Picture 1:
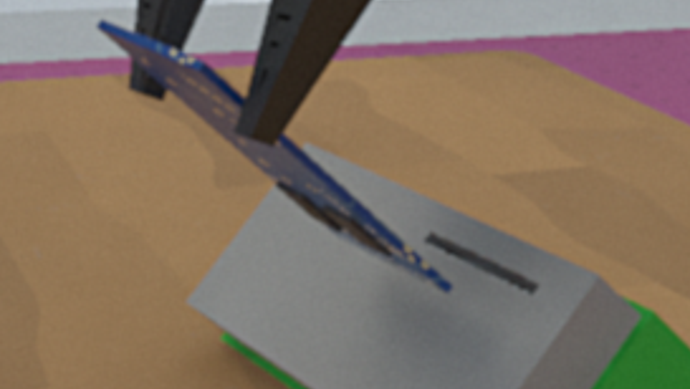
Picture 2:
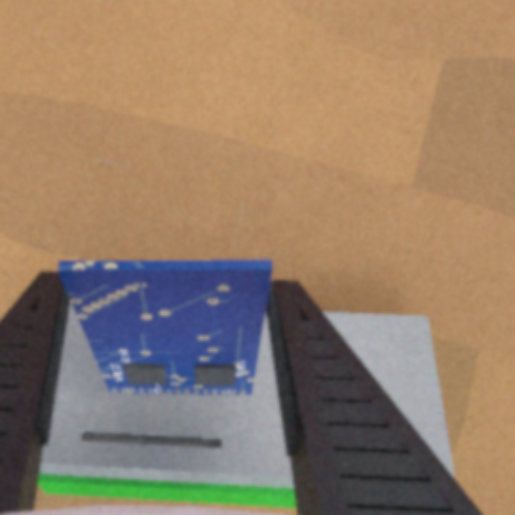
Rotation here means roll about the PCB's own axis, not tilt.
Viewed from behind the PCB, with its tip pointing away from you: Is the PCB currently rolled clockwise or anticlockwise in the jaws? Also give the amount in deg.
0°
